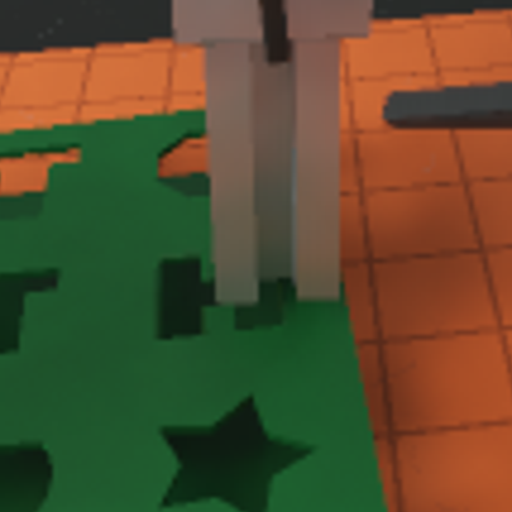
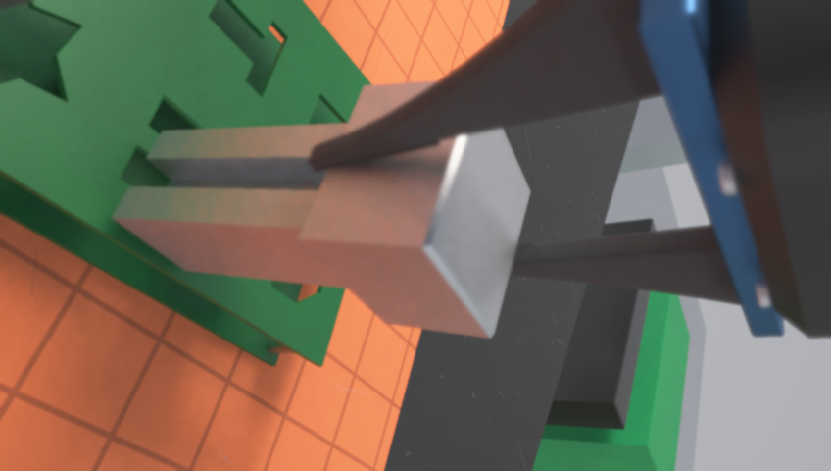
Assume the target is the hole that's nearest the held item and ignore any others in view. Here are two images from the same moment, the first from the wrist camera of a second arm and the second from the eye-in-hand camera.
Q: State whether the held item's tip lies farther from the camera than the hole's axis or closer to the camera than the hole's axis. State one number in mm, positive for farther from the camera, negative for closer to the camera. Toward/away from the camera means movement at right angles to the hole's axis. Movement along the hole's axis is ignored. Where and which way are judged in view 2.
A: -11
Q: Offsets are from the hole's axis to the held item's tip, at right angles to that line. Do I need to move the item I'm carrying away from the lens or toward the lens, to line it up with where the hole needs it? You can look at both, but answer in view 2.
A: I need to move it away from the lens.
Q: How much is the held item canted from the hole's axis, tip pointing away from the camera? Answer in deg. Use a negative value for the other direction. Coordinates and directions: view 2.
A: -2.0
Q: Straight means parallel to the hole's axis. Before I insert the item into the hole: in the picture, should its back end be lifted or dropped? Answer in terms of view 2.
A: Lifted
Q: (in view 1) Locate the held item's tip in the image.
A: [273, 268]
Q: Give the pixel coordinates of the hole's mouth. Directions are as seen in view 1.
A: [218, 289]
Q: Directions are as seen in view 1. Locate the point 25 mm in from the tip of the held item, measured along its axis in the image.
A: [271, 175]
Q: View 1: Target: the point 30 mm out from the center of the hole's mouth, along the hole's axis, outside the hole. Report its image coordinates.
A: [200, 190]
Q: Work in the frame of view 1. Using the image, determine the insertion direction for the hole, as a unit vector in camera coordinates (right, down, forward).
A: [0.06, 0.86, 0.51]
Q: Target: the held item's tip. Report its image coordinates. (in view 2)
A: [173, 202]
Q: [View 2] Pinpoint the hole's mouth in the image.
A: [183, 167]
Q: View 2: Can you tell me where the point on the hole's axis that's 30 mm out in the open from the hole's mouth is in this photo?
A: [255, 148]
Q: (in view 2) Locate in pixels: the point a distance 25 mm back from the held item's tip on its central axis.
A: [241, 204]
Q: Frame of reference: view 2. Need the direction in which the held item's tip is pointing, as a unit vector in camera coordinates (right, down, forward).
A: [-0.87, -0.05, 0.48]
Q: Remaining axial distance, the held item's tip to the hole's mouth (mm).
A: 5 mm
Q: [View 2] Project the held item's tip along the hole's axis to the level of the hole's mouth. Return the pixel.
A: [162, 204]
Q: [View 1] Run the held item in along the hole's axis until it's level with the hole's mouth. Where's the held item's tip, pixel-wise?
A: [276, 284]
